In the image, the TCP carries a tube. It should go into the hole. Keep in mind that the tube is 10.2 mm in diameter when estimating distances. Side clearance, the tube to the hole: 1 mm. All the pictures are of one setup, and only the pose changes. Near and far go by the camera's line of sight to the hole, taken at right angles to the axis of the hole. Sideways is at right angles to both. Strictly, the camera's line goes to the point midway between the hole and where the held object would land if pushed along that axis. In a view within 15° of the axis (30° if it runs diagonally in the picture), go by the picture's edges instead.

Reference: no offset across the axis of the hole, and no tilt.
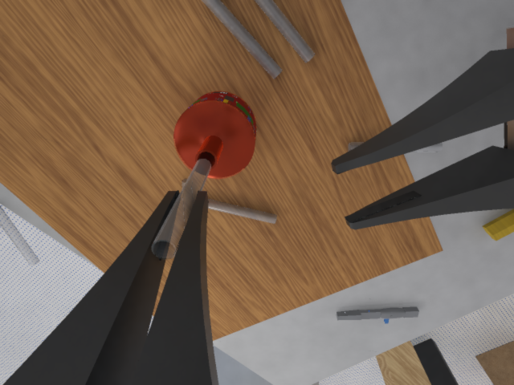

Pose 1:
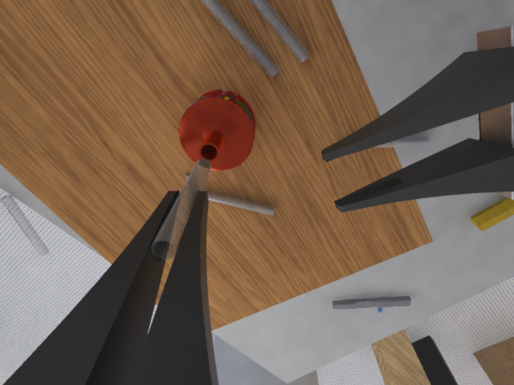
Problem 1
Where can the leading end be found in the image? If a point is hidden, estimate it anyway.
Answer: (203, 165)

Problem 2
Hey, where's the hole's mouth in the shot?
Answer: (209, 152)

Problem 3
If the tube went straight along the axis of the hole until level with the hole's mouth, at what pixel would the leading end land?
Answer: (210, 150)

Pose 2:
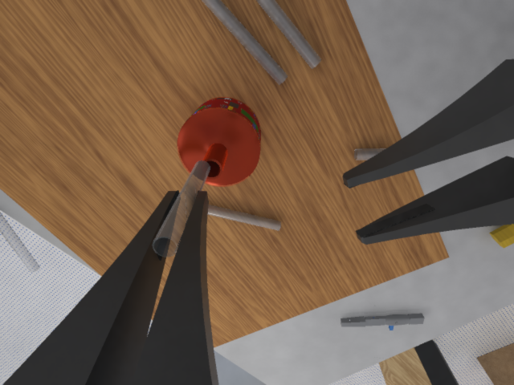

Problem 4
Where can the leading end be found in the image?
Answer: (202, 167)

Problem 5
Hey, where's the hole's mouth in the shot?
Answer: (211, 169)

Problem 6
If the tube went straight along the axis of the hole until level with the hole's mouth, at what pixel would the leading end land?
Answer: (203, 166)
